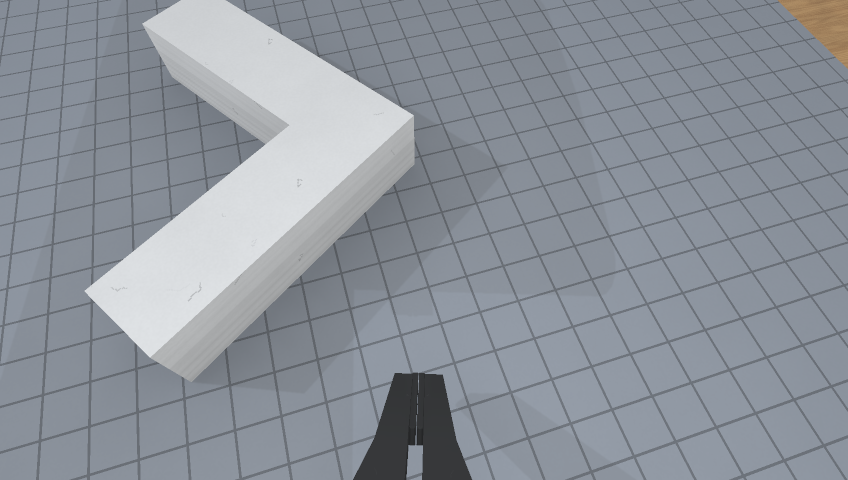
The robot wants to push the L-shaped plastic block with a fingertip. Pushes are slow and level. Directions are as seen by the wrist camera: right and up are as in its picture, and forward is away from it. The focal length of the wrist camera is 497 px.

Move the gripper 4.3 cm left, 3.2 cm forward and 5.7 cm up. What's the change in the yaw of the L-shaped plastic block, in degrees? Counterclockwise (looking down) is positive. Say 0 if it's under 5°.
0

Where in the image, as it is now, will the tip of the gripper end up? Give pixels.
[284, 174]

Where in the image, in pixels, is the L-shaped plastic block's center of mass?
[265, 150]

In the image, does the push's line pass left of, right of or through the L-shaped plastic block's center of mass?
Through it
